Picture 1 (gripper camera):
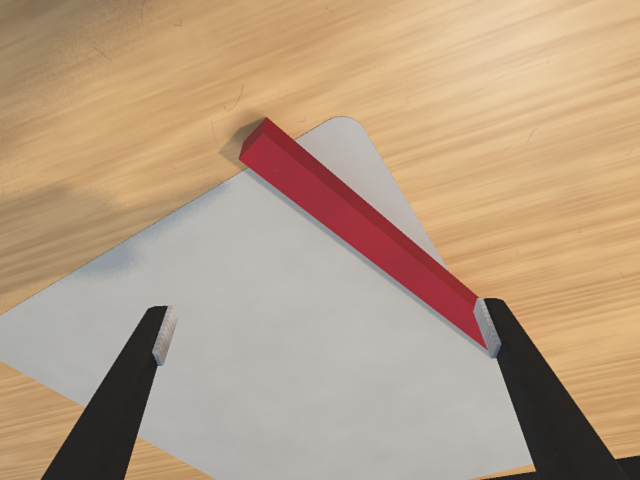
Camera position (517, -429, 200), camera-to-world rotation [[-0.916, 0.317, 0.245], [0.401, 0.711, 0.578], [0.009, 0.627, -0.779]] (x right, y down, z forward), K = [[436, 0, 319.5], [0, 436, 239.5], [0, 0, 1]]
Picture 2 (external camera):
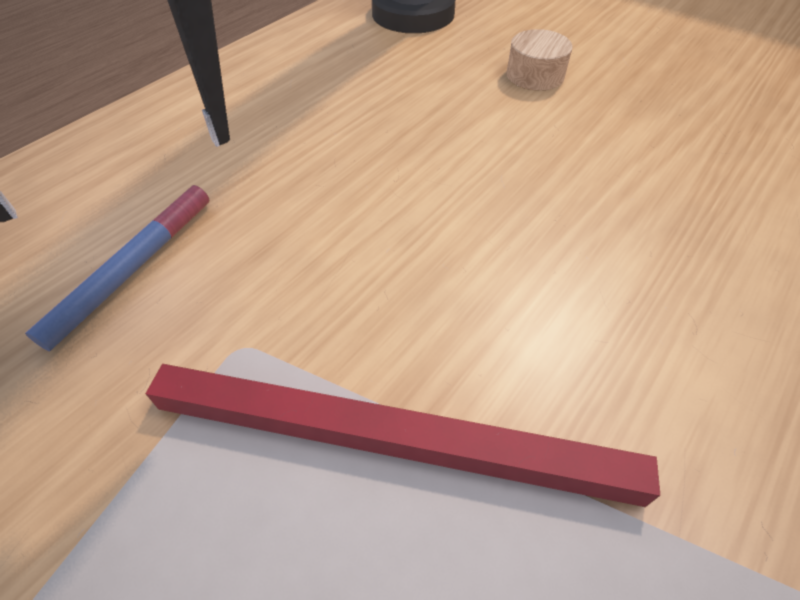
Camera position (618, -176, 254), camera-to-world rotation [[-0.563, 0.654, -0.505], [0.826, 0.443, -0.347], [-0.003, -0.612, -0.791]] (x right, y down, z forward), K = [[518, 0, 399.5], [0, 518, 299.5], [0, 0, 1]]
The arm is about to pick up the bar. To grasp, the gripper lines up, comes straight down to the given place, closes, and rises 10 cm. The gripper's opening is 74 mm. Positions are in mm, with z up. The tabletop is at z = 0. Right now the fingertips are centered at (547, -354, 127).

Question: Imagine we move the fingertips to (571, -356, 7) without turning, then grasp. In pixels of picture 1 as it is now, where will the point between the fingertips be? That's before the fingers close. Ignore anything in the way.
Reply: (271, 128)

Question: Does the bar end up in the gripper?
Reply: No.
